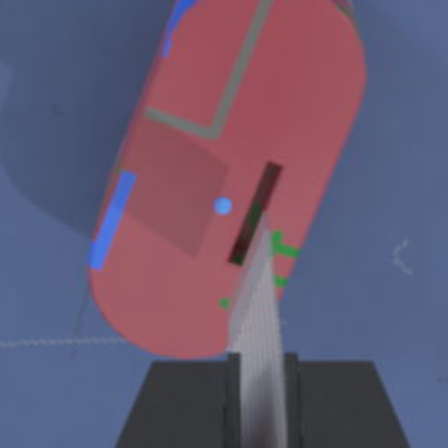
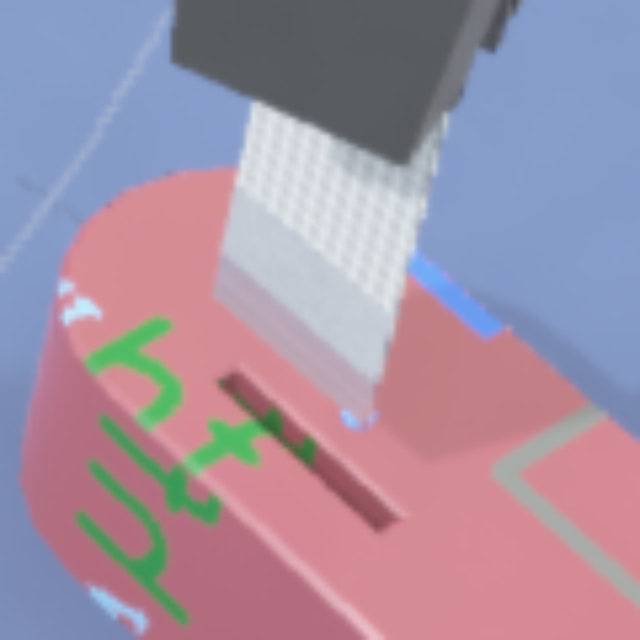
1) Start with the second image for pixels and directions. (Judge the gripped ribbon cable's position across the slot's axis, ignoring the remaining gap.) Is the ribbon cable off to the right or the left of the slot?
It's off to the left.
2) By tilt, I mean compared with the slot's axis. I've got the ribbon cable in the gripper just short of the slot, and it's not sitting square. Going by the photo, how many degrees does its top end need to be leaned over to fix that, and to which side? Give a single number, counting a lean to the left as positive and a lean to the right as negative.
-2°
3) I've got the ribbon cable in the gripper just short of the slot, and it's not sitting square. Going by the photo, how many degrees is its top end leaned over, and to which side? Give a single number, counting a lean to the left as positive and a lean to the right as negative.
2°
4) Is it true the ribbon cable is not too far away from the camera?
No
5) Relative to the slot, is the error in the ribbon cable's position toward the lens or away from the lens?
Away from the lens
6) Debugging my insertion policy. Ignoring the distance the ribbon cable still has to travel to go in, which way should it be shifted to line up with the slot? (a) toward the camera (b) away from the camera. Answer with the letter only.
a
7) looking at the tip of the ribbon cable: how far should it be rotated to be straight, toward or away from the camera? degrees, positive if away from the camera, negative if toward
-2°
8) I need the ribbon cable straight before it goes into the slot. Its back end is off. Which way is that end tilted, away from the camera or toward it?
Toward the camera.
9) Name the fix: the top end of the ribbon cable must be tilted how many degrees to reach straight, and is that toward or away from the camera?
2 degrees away from the camera
